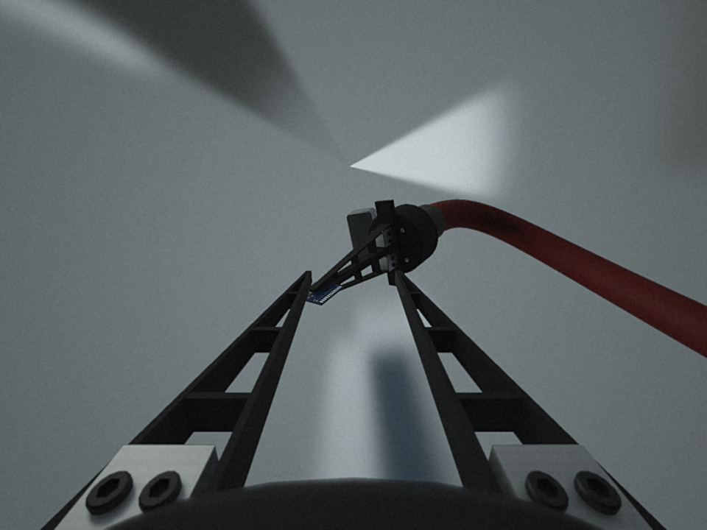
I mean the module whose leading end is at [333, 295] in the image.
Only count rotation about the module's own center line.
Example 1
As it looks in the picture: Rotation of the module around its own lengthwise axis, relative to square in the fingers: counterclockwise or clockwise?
Counterclockwise
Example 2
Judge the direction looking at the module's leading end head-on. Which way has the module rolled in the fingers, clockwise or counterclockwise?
Counterclockwise
